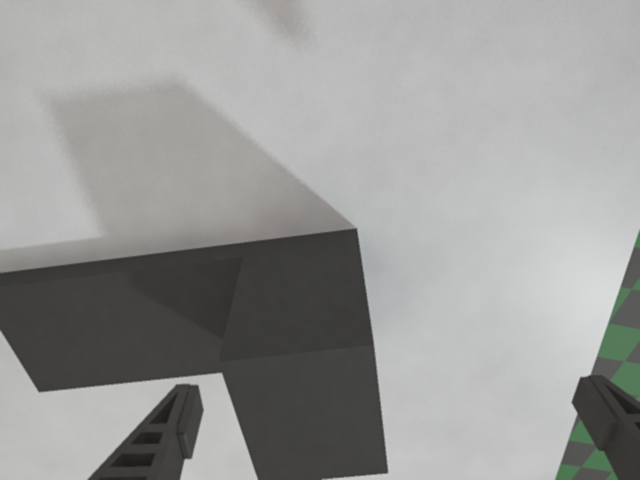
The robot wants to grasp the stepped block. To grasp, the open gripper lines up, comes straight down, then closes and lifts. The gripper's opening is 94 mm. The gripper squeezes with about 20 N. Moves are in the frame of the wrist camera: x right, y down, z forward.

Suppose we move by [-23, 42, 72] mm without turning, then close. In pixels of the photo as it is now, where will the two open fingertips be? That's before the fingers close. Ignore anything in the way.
[188, 444] and [422, 439]

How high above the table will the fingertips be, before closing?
43 mm

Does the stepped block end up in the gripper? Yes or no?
No

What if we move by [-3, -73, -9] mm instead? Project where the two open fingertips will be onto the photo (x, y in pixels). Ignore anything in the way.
[179, 96] and [581, 86]

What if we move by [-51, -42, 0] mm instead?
[0, 231] and [372, 222]
